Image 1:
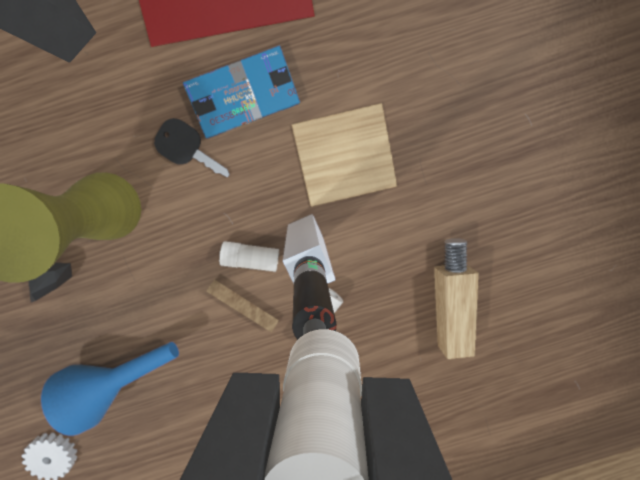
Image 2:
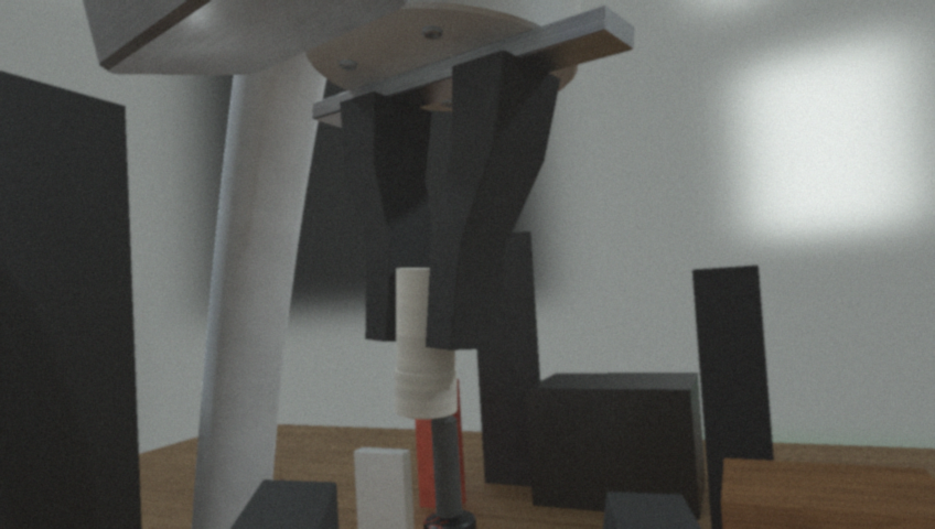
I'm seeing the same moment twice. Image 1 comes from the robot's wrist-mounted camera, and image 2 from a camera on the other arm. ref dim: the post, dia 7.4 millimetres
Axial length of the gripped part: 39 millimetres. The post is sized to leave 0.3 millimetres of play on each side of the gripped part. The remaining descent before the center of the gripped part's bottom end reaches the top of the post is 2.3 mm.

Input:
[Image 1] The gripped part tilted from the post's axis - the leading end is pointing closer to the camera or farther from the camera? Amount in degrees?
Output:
1 degree farther
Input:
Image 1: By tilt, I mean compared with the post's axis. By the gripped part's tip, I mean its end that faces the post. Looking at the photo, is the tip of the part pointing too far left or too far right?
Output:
It's pointing too far right.
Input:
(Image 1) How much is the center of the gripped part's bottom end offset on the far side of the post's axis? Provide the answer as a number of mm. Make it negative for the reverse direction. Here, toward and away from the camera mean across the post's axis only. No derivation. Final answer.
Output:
-6
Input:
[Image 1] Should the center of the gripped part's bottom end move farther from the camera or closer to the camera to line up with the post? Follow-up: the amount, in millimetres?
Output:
6 mm farther
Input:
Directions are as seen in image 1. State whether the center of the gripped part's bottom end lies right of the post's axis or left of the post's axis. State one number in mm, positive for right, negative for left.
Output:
2
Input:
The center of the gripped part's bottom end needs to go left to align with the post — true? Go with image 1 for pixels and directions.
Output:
Yes
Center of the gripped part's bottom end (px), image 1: (324, 361)
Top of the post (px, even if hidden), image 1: (319, 376)
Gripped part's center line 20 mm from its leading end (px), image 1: (320, 413)
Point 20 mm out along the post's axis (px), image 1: (324, 432)
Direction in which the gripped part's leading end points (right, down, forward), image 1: [0.04, -0.21, 0.98]
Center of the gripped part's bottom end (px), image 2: (425, 410)
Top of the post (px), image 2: (443, 415)
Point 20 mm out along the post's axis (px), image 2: (439, 344)
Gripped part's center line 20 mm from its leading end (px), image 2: (425, 339)
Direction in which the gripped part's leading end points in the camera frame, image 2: [-0.01, 1.00, 0.04]
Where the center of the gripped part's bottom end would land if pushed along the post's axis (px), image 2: (426, 419)
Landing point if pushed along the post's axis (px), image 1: (323, 356)
